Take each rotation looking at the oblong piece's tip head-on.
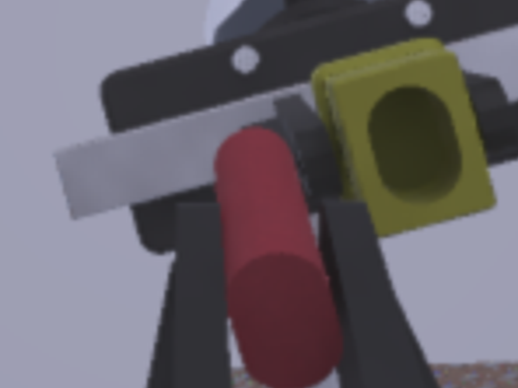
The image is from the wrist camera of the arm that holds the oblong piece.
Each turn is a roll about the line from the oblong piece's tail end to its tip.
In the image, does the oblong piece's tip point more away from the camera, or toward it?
Away
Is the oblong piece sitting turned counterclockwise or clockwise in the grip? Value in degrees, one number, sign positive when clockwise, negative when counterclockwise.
15
